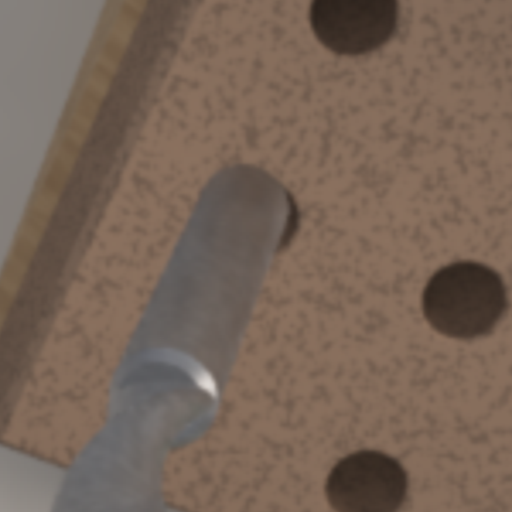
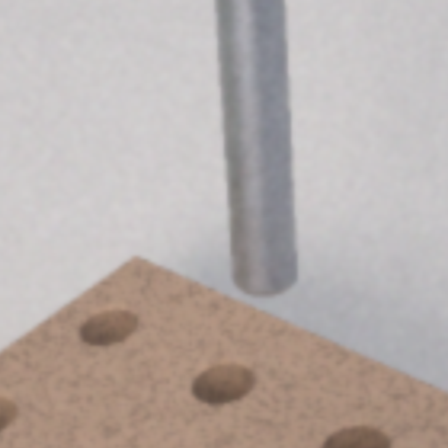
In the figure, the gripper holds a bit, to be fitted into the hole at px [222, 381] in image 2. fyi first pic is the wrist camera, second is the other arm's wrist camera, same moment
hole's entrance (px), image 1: (255, 219)
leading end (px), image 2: (265, 285)
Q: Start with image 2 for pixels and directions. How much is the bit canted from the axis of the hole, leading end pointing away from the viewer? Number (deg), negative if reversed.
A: -9
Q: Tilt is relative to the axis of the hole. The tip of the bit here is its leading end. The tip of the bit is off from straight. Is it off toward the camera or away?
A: toward
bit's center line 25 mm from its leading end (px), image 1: (200, 308)
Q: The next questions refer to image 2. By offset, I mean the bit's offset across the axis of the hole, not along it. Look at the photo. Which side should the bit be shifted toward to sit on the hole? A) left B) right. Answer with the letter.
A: A
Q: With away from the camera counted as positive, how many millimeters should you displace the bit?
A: 1.7 mm
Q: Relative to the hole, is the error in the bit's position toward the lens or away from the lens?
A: Toward the lens
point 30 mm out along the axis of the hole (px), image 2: (180, 186)
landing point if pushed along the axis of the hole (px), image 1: (235, 146)
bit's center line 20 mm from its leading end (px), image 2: (257, 130)
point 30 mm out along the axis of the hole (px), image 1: (278, 354)
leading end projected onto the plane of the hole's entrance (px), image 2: (283, 377)
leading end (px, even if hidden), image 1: (245, 203)
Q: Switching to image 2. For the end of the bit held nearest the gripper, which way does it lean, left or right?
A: right
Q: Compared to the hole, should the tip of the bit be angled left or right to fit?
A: Right.
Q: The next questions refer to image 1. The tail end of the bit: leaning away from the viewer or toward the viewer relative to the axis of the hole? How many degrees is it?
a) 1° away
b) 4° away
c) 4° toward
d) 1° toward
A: c
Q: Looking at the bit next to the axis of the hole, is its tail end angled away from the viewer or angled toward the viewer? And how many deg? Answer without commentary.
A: 4° toward
